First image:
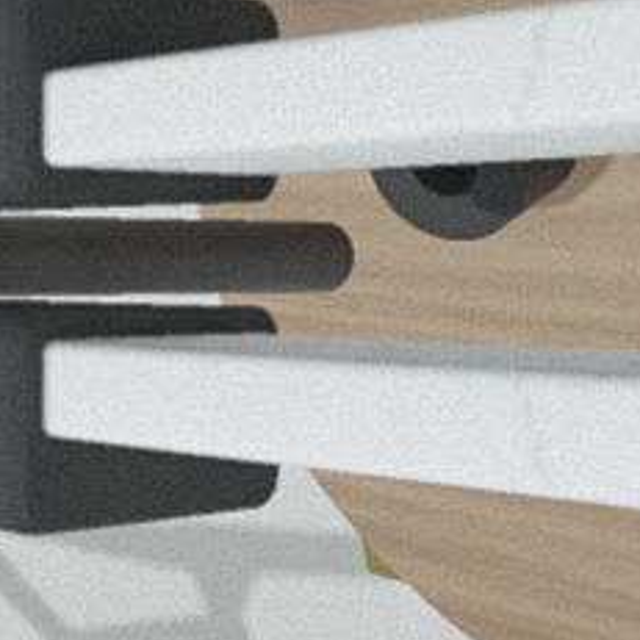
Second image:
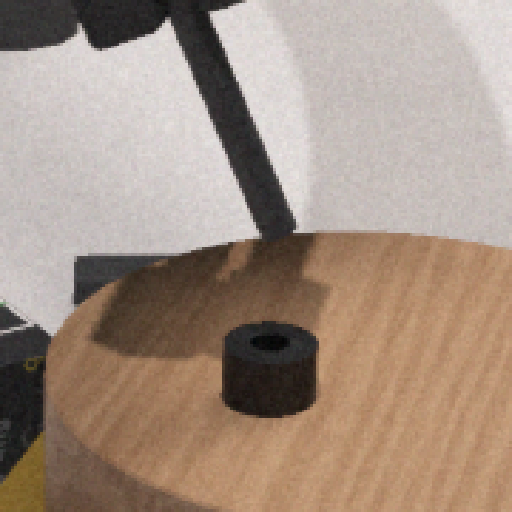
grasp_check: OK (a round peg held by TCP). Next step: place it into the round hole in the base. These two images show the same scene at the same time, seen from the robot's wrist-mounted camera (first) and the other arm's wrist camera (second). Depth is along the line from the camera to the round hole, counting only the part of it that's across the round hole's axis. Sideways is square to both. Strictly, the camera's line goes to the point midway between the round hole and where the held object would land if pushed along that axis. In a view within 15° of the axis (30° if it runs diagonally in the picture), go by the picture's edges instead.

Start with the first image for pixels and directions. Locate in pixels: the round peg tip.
x=323, y=256

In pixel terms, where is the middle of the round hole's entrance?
x=442, y=164

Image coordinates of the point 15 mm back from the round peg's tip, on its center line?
x=162, y=256

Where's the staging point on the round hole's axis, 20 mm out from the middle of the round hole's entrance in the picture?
x=268, y=284

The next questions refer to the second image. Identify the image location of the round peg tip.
x=279, y=232

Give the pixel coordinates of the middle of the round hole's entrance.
x=270, y=342

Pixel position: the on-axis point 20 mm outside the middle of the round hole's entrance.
x=276, y=188

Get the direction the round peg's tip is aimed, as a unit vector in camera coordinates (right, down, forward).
[0.35, 0.91, 0.23]

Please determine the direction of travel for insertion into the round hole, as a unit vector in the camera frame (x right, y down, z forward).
[-0.06, 0.96, 0.28]

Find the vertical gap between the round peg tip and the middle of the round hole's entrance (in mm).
14.4 mm

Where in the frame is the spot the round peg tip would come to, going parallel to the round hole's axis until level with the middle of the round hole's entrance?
x=275, y=342

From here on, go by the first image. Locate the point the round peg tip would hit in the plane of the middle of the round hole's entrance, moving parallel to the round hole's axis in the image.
x=445, y=172

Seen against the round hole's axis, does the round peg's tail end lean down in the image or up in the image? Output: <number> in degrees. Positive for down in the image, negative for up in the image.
-21.0

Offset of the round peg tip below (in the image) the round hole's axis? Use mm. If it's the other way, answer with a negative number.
0.6

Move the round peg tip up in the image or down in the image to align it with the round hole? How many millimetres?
Up, 0.6 mm

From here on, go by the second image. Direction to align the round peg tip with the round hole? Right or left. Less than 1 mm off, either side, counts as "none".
none

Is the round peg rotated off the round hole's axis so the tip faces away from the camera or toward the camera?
Toward

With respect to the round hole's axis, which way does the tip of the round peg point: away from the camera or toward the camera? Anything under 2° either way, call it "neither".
Toward
